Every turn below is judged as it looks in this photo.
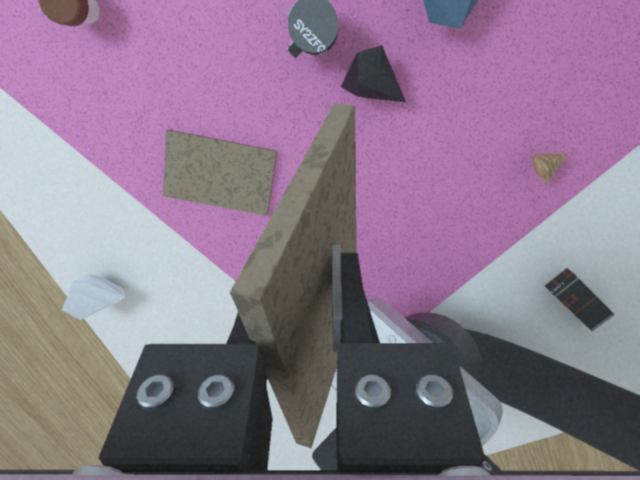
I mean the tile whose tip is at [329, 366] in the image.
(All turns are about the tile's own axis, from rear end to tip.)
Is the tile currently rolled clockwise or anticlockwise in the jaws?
clockwise
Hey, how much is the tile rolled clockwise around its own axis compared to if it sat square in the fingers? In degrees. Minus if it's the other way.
17.9
